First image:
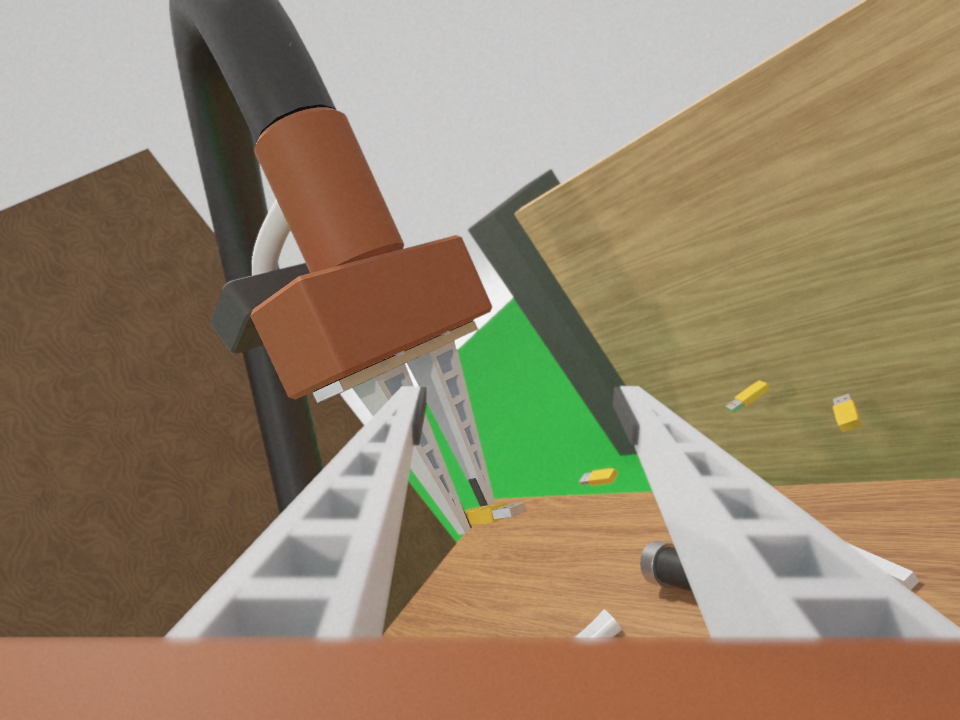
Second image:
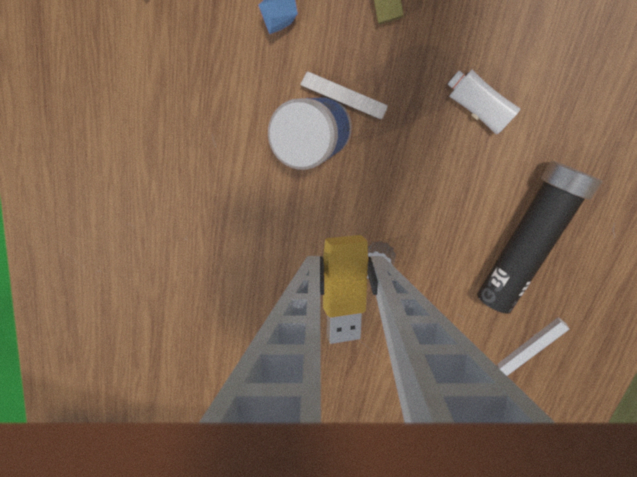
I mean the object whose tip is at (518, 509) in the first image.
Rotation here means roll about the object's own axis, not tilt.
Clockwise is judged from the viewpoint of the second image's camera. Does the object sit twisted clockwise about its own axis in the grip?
No
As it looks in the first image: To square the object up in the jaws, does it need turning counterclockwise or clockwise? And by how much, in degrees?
15.5° counterclockwise
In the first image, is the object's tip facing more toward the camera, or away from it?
Toward
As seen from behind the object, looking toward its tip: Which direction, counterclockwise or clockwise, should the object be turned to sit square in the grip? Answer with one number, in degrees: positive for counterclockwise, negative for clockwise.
-15.5
